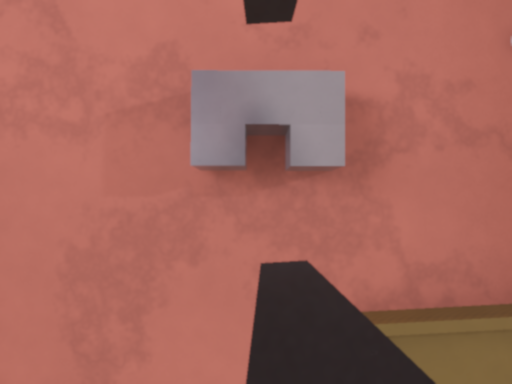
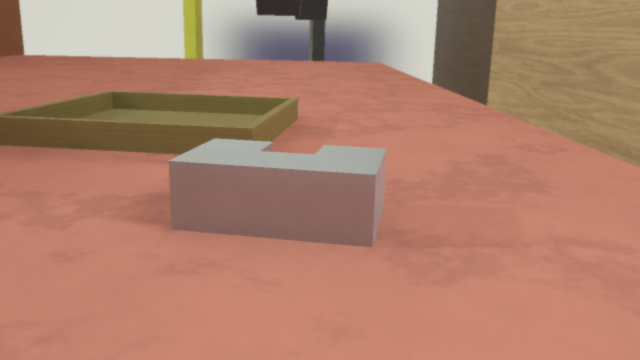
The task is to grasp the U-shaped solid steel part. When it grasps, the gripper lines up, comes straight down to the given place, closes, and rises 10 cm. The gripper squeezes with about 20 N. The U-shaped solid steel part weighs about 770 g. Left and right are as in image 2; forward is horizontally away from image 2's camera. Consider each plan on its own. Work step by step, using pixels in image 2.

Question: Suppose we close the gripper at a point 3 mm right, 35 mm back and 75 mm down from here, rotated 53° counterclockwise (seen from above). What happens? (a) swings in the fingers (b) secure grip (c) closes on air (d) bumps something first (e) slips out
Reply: Open fingertips: (234, 189) and (376, 234)
Their height above the table: 8 mm
Way in: a finger hits the U-shaped solid steel part at (248, 144).
Answer: d

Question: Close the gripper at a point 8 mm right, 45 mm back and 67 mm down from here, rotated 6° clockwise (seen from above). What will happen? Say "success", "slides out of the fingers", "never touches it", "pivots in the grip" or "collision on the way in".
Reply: Open fingertips: (280, 233) and (331, 174)
Their height above the table: 16 mm
Way in: a finger hits the U-shaped solid steel part at (350, 148).
Answer: collision on the way in
